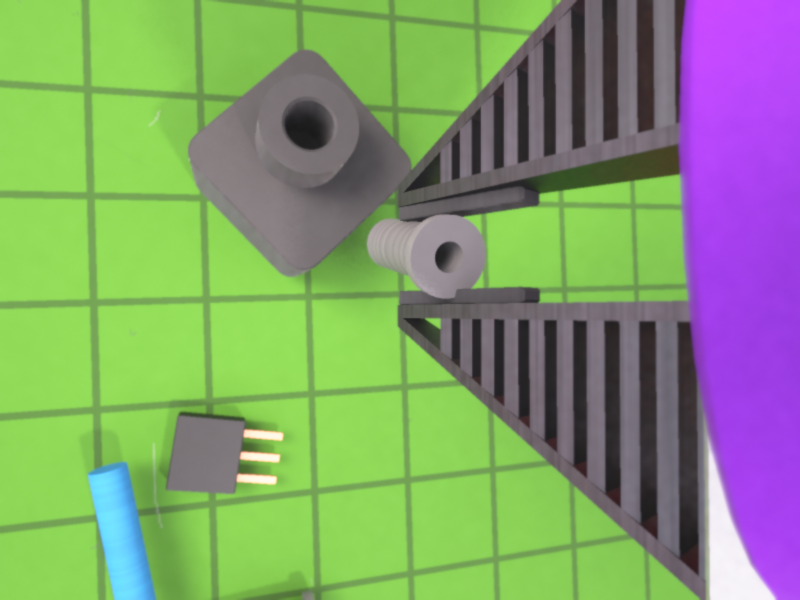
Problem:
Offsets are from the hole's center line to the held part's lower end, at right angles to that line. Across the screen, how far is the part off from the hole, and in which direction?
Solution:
12.3 mm to the right

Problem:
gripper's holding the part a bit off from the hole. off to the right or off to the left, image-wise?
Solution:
to the right

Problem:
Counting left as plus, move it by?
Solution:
12.3 mm

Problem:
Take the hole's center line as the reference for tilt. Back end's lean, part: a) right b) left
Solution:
a

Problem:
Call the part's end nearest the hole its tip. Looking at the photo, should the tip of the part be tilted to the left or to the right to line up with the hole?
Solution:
To the right.

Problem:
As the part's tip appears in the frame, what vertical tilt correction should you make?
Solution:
Tip tilted down

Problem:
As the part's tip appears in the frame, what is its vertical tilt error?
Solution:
Tip tilted up

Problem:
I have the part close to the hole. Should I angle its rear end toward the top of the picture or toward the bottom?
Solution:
Top

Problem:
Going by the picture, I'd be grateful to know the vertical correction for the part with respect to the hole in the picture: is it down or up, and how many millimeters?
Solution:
Up, 22.7 mm

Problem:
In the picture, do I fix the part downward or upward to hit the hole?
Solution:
Fix it upward in the picture.

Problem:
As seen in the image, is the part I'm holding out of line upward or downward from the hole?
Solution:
downward
